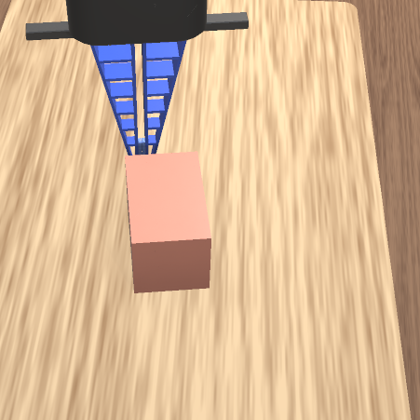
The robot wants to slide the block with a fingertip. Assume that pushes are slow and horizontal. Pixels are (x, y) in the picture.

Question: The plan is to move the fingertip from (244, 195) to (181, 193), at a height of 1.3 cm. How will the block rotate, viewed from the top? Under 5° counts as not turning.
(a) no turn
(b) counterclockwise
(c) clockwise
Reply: b

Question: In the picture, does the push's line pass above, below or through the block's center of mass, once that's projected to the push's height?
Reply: Above it

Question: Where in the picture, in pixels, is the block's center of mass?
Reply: (166, 220)

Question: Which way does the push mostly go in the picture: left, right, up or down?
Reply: left
